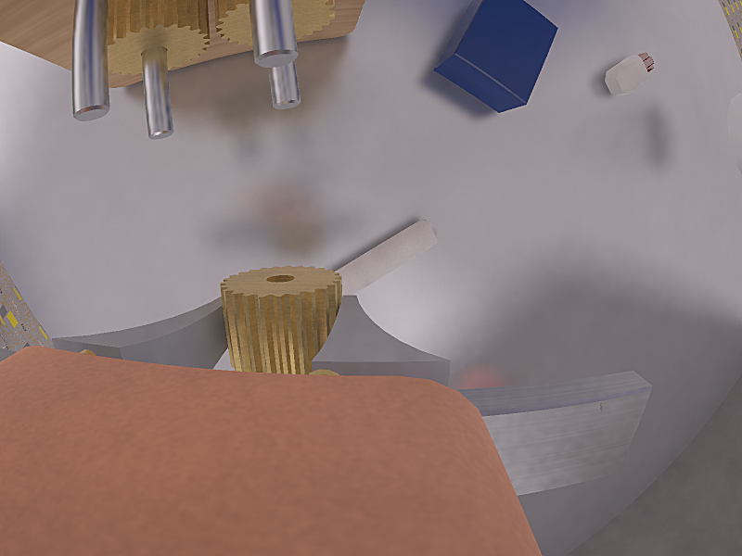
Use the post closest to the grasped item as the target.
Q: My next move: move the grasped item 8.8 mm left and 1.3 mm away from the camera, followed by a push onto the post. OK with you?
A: Not yet. That move goes the wrong way. Swing the grasped item's back end 9° right, pivoting on its leading end. Shift the grasped item 8.8 mm right and 1.3 mm away from the camera. Then slide it straight on.
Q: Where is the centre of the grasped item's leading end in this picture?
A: [280, 278]
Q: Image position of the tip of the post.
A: [287, 106]
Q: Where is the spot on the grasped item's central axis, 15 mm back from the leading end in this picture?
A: [284, 335]
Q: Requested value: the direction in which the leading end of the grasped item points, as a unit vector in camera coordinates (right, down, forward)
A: [0.00, -0.97, -0.25]
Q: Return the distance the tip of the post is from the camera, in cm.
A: 8.9 cm
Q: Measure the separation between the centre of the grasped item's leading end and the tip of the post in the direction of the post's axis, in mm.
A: 41.3
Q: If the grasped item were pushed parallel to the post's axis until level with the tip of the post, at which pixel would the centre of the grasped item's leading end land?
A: [250, 111]
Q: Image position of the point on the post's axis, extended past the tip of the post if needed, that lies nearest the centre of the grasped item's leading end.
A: [315, 270]
